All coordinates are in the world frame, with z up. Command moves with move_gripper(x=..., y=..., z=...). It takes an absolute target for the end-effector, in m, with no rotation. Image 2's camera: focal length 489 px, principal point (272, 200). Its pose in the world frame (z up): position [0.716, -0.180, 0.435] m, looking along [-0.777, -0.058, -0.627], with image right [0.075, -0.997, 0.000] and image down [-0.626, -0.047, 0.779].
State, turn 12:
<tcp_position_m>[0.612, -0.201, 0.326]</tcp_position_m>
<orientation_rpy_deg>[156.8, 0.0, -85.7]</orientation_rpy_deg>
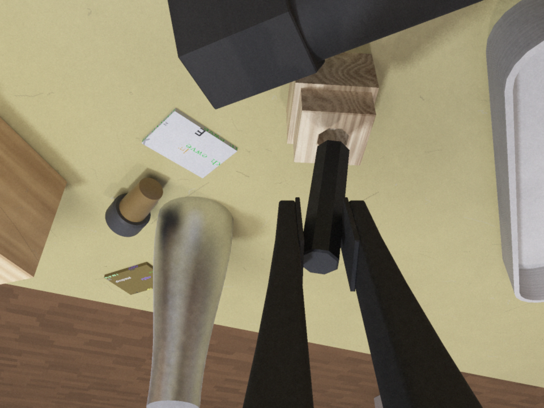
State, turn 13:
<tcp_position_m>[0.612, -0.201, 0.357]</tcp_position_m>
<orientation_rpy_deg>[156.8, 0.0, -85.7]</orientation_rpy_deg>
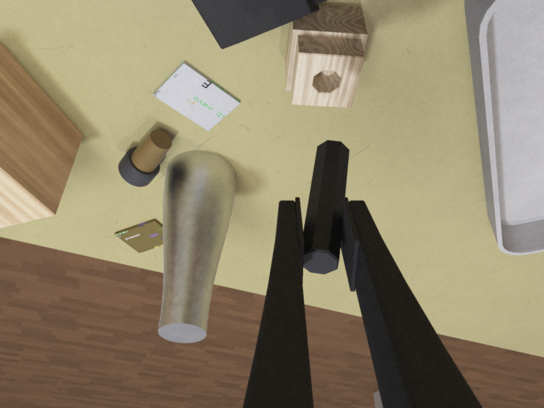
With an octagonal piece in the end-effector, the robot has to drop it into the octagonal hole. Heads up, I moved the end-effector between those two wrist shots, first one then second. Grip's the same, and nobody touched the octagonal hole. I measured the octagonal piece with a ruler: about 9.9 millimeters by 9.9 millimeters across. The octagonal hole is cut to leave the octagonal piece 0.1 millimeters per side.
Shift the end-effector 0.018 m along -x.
move_gripper(x=0.594, y=-0.201, z=0.357)
